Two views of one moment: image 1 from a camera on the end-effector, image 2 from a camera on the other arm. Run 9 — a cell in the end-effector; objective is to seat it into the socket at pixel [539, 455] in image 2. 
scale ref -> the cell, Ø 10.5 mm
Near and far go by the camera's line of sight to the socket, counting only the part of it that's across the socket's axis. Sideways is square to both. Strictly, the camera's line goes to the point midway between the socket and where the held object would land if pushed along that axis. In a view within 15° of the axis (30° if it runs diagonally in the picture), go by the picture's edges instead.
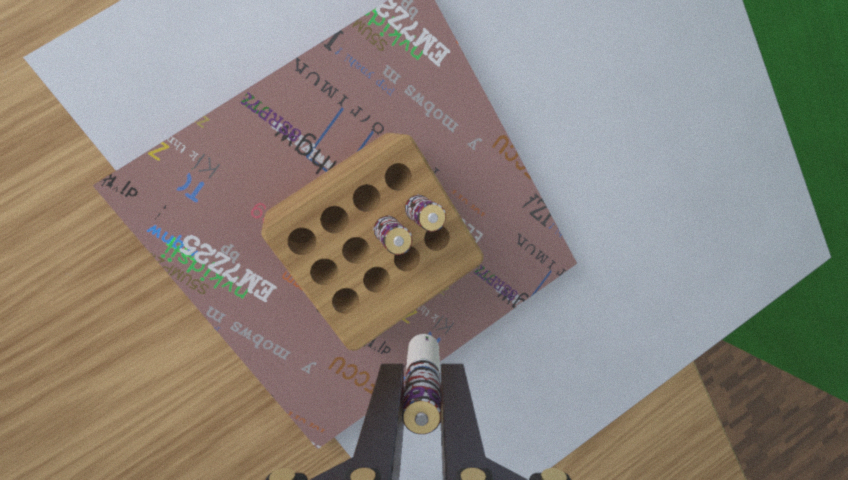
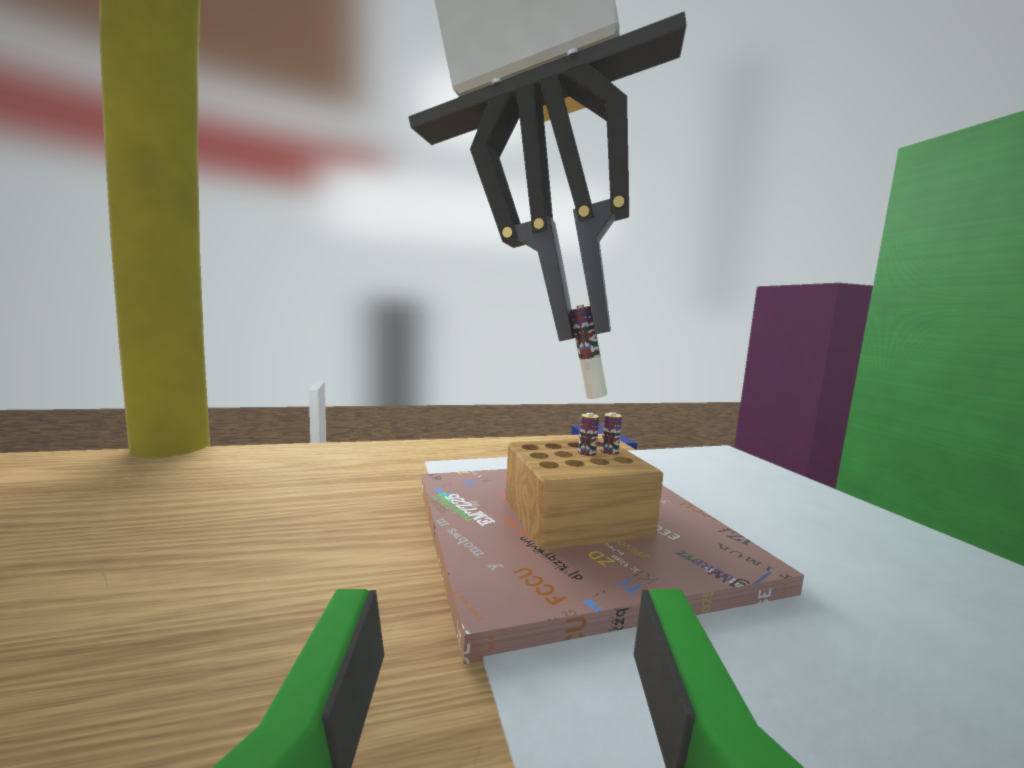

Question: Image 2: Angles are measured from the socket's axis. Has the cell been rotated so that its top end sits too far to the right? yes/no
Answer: no

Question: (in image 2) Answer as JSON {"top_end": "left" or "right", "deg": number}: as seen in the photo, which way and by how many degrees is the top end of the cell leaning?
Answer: {"top_end": "left", "deg": 14.7}

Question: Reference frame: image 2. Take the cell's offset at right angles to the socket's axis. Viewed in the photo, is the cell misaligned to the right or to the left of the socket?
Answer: Right

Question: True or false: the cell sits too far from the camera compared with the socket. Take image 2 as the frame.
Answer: False
